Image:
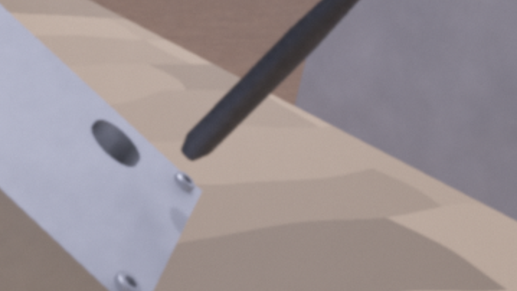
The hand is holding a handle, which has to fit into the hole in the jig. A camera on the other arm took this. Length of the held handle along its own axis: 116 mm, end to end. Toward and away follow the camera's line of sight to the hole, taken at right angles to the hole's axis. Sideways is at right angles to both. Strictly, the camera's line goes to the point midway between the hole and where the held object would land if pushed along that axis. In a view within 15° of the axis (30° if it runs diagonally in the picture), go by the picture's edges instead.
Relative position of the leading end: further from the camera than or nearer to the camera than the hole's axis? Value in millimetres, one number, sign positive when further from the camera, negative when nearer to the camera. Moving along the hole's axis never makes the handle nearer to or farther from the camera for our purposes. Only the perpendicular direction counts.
-2
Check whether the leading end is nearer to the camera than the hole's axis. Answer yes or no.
yes
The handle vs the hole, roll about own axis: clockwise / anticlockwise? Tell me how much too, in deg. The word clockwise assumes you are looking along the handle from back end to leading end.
8° clockwise
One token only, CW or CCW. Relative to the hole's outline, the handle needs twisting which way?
CCW
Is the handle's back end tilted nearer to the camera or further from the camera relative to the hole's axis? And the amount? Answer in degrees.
0°
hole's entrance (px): (116, 142)
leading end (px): (188, 154)
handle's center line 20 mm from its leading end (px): (245, 96)
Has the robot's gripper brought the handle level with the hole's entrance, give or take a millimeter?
no
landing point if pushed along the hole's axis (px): (156, 186)
